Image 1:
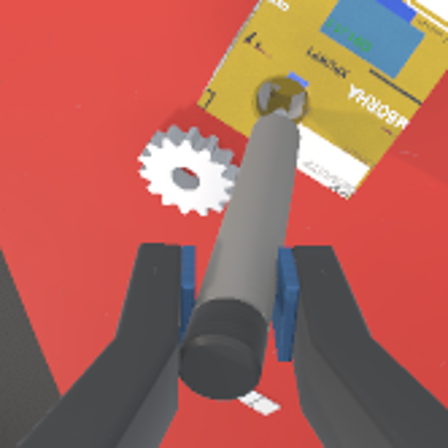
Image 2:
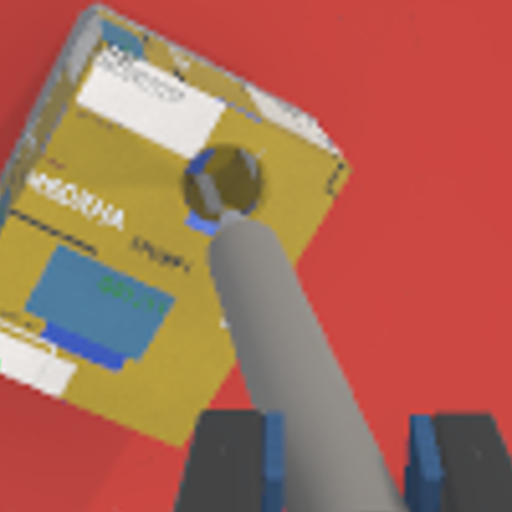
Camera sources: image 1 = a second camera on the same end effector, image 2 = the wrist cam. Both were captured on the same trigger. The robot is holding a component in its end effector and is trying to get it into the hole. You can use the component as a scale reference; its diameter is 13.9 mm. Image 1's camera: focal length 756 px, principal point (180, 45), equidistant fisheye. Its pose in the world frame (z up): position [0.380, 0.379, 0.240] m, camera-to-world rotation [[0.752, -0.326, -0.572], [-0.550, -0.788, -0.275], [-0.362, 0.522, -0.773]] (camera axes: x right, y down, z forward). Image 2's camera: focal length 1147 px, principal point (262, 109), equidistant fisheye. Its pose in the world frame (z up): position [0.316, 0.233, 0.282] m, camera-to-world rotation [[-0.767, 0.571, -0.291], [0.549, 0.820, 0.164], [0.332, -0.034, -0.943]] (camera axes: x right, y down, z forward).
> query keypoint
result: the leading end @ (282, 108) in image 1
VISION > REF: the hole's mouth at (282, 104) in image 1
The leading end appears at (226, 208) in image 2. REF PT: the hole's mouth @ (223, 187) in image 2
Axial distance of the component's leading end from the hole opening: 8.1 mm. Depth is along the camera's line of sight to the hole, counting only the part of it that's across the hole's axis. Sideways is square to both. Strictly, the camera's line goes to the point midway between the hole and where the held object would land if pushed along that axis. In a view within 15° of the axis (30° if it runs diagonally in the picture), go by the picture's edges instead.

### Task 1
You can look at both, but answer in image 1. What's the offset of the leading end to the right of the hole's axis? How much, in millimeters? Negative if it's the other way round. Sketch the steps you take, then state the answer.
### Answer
Leading end at (282, 108), hole at (282, 104)
Gap along the axis ≈ 8.1 mm
Pushed straight in, it lands at (284, 99)
Its miss has a component of 0.8 px right
Scale that way ≈ 3.13 px/mm
Offset = 0.8 / 3.13 = 0.3 mm
Final answer: 0.3

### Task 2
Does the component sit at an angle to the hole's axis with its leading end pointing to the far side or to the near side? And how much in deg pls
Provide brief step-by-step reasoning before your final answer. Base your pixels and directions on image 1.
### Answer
Leading end at (282, 108)
50 mm back along its center line: (266, 176)
If it were straight, that would be at (265, 177)
The difference has a component of 1.1 px to the near side
At about 3.64 px/mm, that's 1.1 / 3.64 = 0.3 mm
Its tail end leans asin(0.3 / 50) = 0° that way
Final answer: 0°
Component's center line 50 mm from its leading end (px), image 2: (269, 318)
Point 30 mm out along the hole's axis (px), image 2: (245, 242)
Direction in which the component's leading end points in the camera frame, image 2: [-0.17, -0.28, 0.94]
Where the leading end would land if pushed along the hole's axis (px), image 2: (220, 194)

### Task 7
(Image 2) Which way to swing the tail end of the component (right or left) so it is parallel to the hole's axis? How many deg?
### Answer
0°
